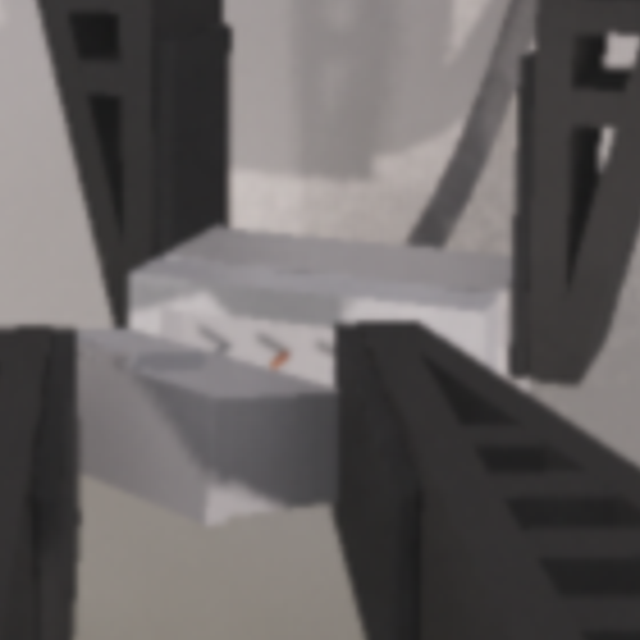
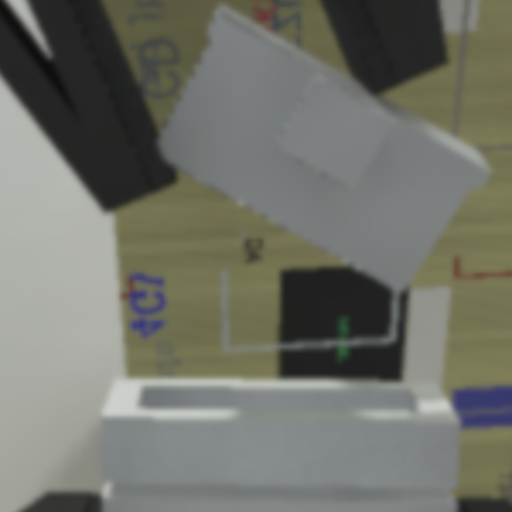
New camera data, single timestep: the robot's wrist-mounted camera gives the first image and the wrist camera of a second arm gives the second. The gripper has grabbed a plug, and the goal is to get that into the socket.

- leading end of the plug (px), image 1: (230, 409)
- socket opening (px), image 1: (298, 373)
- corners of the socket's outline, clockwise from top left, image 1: (159, 308), (449, 342), (446, 443), (159, 402)
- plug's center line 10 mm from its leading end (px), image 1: (133, 415)
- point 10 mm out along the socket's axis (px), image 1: (261, 405)
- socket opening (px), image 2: (277, 398)
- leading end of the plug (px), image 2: (277, 213)
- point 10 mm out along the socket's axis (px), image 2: (279, 300)
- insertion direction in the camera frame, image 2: [-0.01, 0.98, 0.18]
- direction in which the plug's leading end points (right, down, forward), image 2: [-0.48, 0.82, 0.31]
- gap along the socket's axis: 18.8 mm
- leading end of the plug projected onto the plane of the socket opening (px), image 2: (273, 404)
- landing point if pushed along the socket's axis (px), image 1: (303, 349)

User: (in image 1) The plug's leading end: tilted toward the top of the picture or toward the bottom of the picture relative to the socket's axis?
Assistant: down

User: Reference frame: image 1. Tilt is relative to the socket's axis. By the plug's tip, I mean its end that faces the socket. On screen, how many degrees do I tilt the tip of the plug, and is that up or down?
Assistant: 8.6°, up

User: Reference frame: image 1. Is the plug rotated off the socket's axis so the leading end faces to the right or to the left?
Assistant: right

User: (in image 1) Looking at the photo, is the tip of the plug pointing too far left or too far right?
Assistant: It's pointing too far right.

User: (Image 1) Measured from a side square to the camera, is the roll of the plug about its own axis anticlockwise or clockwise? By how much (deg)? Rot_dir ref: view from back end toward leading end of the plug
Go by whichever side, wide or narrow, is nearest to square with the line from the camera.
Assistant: clockwise, 14.3°

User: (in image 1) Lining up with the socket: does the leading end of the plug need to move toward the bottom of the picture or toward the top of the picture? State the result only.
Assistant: down

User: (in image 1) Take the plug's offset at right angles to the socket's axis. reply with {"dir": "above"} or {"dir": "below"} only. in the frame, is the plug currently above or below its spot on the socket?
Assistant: {"dir": "above"}

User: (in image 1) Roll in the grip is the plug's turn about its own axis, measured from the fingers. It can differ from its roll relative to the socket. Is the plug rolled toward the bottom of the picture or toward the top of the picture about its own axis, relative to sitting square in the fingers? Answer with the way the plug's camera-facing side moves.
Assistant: down

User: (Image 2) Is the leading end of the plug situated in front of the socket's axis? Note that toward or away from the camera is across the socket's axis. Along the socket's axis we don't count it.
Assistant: yes
